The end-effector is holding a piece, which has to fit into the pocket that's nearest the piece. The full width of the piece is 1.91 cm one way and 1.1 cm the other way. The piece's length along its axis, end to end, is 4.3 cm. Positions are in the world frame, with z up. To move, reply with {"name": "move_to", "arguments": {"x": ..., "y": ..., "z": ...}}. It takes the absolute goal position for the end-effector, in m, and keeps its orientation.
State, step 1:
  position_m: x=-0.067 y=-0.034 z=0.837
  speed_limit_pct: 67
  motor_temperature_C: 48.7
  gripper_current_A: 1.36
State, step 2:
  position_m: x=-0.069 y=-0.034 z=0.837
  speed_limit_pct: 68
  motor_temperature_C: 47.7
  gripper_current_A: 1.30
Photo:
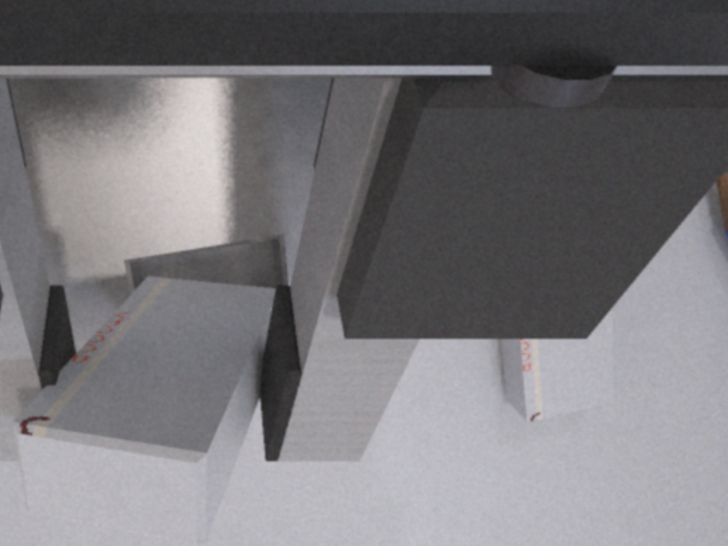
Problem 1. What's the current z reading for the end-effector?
0.837

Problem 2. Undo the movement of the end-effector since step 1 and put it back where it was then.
{"name": "move_to", "arguments": {"x": -0.067, "y": -0.034, "z": 0.837}}
